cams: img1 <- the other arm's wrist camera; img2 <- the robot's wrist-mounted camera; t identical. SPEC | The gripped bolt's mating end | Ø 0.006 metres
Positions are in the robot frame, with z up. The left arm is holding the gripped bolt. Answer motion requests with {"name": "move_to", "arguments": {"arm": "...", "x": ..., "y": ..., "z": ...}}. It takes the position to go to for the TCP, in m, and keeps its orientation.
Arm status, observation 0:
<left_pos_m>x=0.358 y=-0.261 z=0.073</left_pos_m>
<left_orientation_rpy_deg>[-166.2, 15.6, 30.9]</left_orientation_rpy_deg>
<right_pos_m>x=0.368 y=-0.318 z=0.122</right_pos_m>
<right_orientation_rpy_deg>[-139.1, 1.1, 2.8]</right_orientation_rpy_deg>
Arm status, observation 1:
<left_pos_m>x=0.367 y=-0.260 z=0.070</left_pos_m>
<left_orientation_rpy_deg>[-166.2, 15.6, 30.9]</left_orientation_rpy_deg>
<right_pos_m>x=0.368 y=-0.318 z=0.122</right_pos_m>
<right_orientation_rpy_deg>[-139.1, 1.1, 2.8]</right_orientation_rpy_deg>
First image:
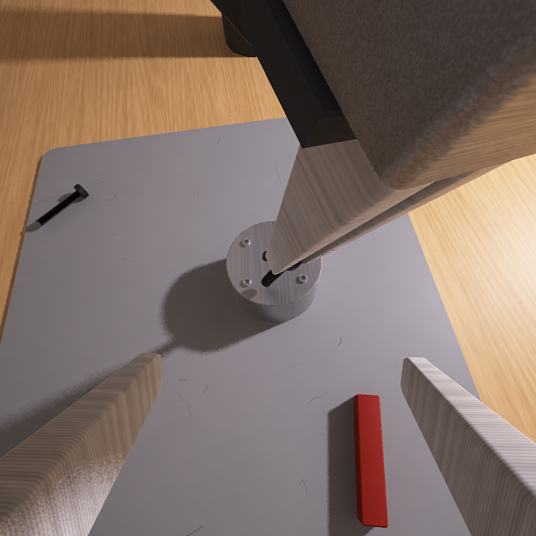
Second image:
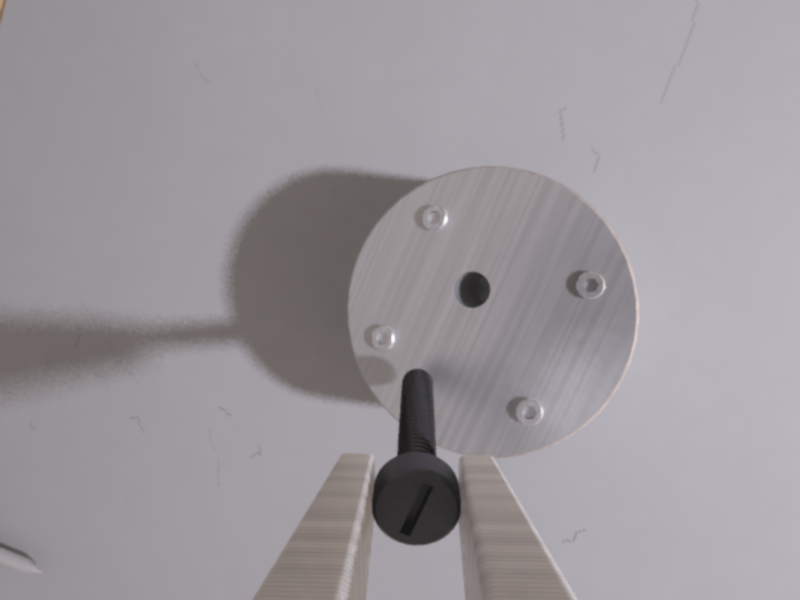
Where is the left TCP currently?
x=0.367 y=-0.260 z=0.070
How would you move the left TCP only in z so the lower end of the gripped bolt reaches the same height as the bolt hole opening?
{"name": "move_to", "arguments": {"arm": "left", "x": 0.367, "y": -0.260, "z": 0.063}}
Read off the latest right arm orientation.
[-139.1, 1.1, 2.8]
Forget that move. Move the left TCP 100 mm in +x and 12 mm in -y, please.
{"name": "move_to", "arguments": {"arm": "left", "x": 0.467, "y": -0.272, "z": 0.070}}
